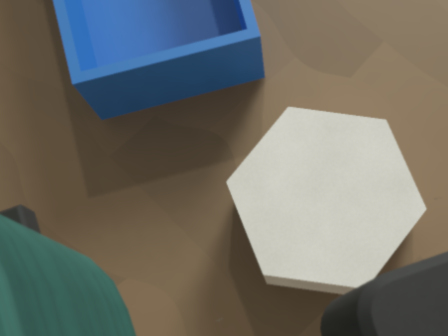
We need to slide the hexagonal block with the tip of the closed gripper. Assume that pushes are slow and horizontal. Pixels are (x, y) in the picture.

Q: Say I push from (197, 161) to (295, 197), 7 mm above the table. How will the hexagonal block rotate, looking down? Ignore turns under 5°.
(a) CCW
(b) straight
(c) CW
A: b

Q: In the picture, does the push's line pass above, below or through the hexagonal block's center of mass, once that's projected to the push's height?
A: Through it

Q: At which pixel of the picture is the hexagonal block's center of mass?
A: (324, 204)

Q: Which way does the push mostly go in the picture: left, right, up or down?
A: right
